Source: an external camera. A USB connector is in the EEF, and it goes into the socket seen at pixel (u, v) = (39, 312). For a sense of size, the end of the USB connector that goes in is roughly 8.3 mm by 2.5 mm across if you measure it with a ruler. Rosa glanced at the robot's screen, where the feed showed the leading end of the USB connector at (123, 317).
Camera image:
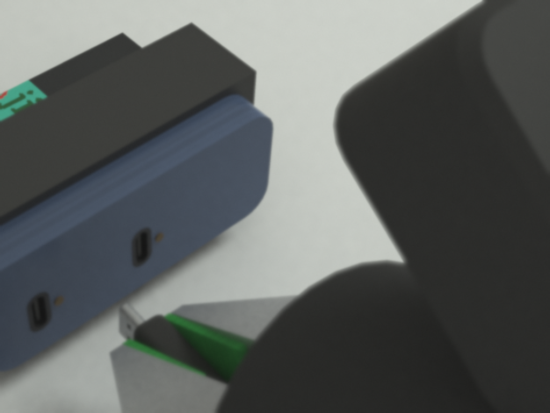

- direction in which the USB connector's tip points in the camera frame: [-0.66, -0.59, 0.47]
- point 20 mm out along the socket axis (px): (106, 382)
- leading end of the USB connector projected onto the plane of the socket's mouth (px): (85, 280)
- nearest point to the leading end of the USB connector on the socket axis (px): (77, 351)

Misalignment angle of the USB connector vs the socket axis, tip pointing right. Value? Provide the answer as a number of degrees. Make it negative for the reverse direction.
2

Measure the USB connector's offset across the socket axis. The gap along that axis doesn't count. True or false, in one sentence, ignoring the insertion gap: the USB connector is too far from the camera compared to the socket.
True, it is too far from the camera.

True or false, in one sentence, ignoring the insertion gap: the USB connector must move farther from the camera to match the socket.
False, it must not move farther from the camera.

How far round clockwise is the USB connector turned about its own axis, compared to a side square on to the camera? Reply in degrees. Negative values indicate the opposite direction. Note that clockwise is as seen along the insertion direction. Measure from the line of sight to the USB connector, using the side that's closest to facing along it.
24
